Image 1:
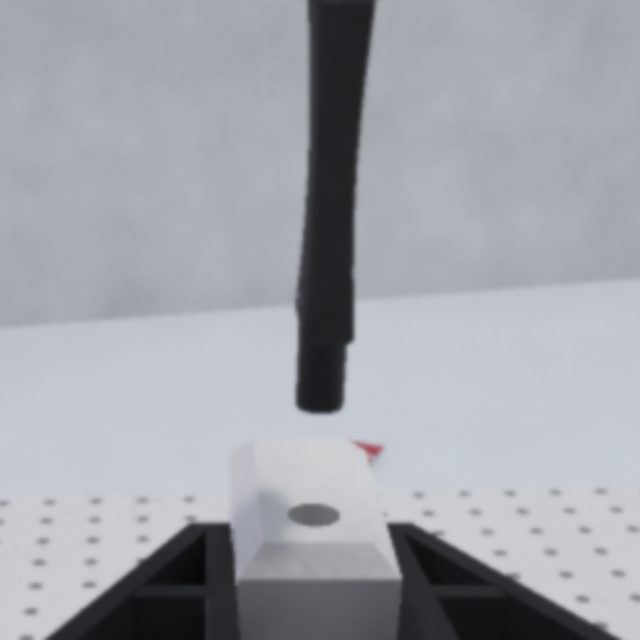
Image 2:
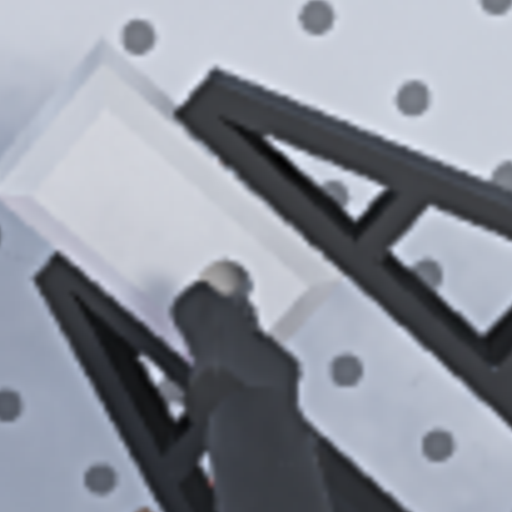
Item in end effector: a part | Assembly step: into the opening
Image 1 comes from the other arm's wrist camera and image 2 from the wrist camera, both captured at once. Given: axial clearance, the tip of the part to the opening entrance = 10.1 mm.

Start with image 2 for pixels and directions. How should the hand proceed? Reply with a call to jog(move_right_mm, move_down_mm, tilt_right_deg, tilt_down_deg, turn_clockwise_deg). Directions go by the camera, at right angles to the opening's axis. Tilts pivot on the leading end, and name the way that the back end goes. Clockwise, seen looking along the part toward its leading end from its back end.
jog(0.0, 0.0, 0, 0, 0)
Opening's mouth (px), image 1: [313, 514]
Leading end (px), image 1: [319, 405]
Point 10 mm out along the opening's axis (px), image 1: [319, 407]
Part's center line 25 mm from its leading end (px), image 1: [335, 85]
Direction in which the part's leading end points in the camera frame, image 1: [0.00, 0.87, 0.49]
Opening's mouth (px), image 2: [224, 287]
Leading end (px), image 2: [231, 318]
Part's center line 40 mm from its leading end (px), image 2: [266, 477]
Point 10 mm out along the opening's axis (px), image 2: [231, 318]
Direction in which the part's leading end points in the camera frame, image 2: [-0.02, -0.37, 0.93]
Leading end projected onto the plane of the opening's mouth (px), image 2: [224, 287]
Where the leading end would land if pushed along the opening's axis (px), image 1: [313, 514]
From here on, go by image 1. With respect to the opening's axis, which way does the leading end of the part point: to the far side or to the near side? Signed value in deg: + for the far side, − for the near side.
0
